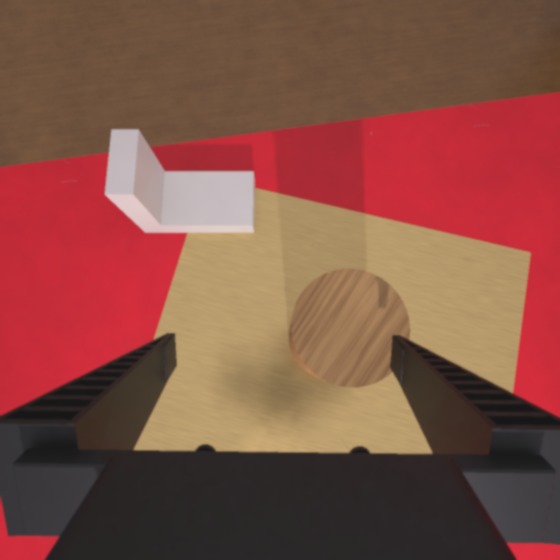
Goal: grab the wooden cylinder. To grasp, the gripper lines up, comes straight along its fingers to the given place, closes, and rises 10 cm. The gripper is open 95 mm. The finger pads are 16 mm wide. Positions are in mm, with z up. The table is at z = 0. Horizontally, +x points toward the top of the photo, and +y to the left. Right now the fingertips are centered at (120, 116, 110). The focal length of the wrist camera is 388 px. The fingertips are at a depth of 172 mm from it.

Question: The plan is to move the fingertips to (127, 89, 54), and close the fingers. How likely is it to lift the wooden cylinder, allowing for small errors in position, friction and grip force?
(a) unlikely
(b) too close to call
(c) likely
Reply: c

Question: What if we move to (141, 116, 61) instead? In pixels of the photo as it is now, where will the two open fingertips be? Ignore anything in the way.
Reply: (201, 315) and (365, 316)

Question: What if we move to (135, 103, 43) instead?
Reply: (227, 329) and (381, 330)

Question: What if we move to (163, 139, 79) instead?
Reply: (153, 272) and (327, 273)

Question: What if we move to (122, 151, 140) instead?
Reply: (61, 343) and (317, 345)
